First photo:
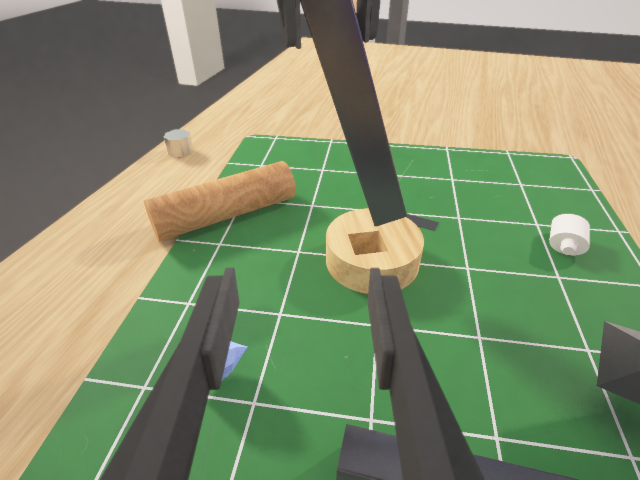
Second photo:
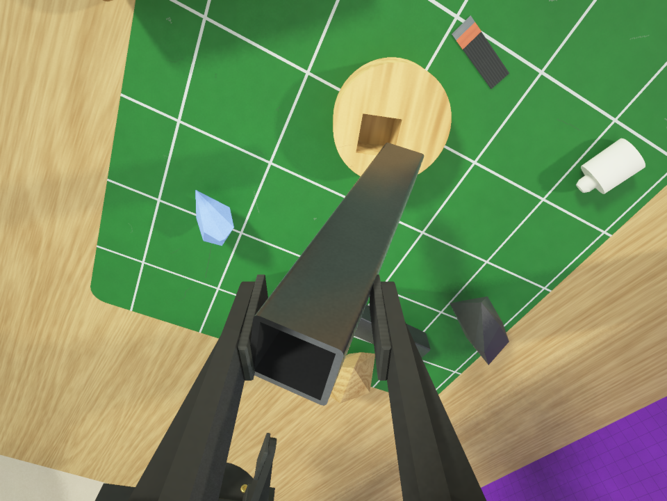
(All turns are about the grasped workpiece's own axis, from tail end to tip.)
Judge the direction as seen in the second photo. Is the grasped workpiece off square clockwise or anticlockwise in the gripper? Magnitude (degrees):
clockwise, 12 degrees
